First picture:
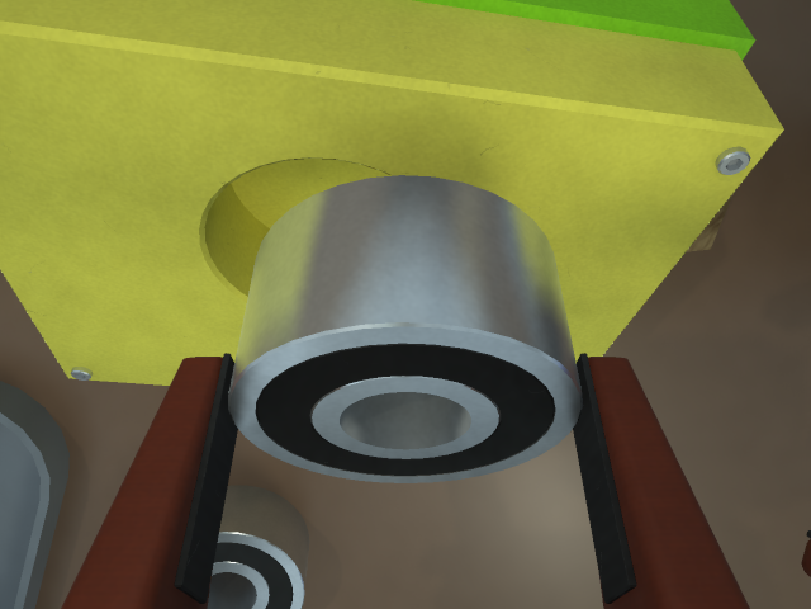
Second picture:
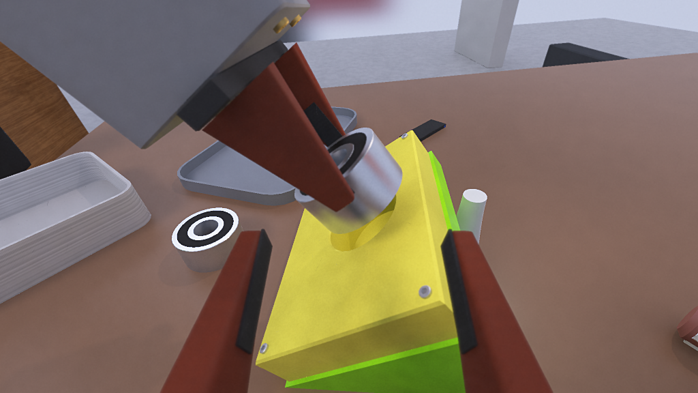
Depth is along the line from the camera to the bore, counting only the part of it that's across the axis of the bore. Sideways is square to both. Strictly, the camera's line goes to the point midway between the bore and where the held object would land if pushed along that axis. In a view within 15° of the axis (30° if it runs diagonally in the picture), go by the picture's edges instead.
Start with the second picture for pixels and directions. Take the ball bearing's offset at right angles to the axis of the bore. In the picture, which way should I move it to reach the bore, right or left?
left
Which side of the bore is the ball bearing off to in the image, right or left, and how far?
Right, 8 mm
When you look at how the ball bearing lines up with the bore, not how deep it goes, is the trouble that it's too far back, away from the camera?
No
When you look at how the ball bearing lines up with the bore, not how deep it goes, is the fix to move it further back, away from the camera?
Yes
